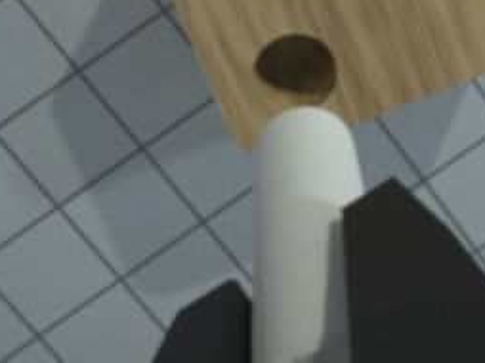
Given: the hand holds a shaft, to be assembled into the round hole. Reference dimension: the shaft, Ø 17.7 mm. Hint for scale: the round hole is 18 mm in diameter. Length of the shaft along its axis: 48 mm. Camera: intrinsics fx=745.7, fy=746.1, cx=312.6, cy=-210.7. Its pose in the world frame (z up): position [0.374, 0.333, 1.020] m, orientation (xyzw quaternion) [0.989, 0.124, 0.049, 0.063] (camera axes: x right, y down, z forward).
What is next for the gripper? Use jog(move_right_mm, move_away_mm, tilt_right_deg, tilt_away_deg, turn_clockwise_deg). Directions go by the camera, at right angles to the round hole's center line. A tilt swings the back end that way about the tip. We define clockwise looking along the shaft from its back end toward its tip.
jog(0.0, 0.0, 0, 0, 0)

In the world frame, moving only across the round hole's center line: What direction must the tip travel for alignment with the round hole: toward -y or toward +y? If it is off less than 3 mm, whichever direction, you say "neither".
neither

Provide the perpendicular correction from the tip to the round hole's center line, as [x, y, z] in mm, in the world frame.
[0.0, 0.0, 0.0]

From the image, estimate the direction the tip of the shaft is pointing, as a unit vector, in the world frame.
[0.01, 0.00, -1.00]

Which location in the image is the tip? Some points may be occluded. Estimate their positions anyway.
(304, 151)

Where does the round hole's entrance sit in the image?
(295, 74)

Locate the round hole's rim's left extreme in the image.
(252, 80)

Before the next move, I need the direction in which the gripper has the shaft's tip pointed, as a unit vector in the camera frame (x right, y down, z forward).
[-0.07, -0.13, 0.99]

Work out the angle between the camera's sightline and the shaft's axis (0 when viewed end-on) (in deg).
33°

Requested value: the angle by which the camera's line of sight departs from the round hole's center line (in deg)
29°

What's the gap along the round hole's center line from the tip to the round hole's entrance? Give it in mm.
26 mm

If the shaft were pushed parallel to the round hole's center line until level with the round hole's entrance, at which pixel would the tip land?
(295, 74)
